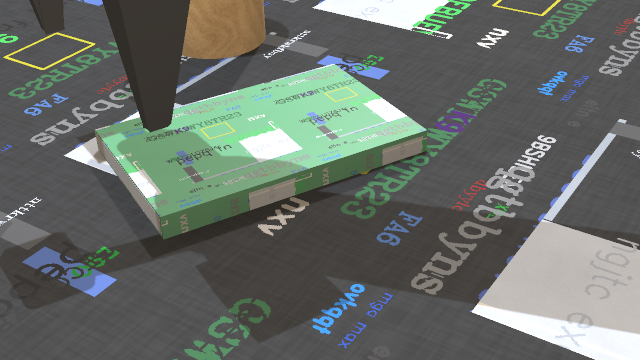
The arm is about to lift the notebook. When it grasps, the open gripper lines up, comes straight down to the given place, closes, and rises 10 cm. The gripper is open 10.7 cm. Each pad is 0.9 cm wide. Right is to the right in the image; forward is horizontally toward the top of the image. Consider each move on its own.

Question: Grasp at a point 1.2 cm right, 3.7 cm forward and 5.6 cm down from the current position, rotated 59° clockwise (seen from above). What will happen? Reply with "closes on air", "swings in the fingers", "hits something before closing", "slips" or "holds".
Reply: slips

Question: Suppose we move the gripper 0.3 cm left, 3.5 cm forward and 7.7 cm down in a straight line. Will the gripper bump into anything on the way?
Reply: Yes.

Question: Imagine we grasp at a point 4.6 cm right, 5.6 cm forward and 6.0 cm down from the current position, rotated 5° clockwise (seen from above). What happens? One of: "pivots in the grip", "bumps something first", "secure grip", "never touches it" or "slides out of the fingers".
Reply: bumps something first

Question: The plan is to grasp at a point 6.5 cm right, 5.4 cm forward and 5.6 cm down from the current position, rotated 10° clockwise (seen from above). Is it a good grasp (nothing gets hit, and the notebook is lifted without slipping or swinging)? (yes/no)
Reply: no

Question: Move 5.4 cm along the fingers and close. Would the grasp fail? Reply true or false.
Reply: true

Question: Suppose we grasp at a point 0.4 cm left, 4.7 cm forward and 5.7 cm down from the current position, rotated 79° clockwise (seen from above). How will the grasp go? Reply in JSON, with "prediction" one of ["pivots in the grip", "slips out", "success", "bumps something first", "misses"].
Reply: {"prediction": "slips out"}

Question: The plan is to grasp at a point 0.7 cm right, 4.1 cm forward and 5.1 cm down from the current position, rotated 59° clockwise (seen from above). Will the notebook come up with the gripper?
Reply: No.

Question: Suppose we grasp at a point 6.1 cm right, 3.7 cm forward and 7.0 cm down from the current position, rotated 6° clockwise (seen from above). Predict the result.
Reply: A finger hits the table on the way in.

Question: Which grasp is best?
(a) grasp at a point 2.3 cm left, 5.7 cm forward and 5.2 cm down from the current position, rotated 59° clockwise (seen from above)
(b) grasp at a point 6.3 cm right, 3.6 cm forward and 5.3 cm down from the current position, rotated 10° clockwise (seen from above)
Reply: (b)

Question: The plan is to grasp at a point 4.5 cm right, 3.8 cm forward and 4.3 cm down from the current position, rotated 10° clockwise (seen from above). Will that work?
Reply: No.
